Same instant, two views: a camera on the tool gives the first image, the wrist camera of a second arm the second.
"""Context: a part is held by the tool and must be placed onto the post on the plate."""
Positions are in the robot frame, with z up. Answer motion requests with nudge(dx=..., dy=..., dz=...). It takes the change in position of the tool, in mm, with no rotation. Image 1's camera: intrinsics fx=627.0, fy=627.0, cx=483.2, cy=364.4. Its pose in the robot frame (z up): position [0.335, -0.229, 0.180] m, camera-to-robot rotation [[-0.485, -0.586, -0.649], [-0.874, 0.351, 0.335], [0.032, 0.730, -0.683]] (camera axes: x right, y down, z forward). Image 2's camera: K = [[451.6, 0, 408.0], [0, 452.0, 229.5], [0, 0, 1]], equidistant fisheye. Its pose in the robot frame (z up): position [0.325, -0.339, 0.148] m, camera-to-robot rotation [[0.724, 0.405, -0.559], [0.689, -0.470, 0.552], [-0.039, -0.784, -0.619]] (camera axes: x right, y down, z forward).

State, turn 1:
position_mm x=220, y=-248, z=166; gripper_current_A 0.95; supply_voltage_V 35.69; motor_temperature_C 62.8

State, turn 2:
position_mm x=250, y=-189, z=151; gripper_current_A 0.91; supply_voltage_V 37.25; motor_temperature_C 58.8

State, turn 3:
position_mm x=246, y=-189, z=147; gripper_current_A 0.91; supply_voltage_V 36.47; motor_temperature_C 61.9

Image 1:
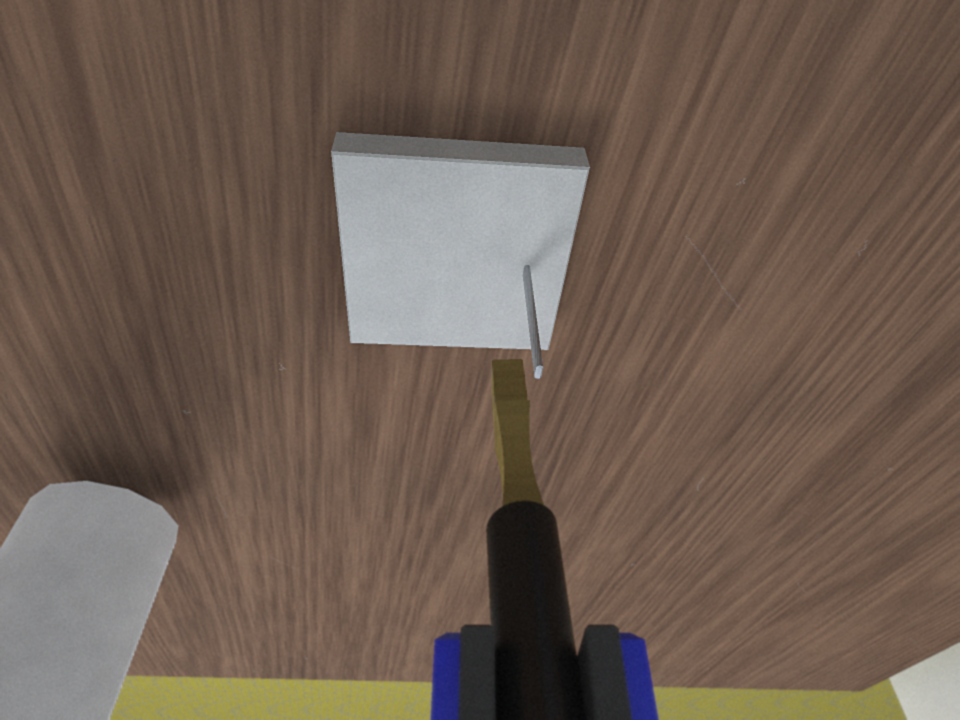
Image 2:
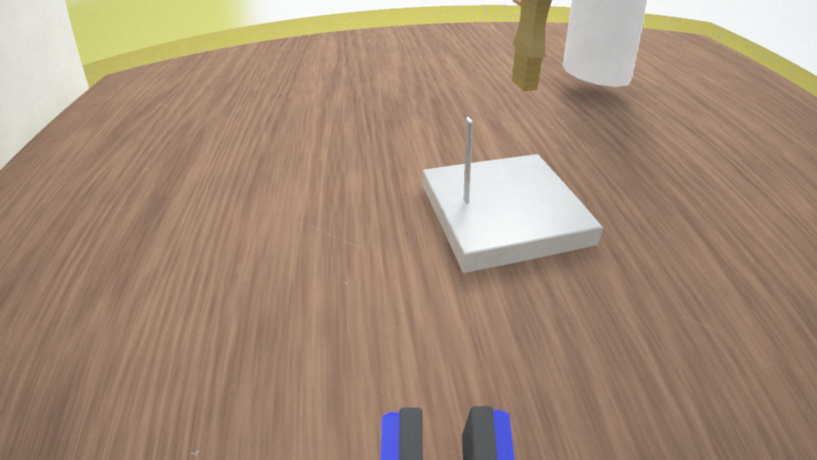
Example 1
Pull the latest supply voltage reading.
36.47 V
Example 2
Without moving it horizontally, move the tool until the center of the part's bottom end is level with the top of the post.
nudge(dx=0, dy=0, dz=-26)
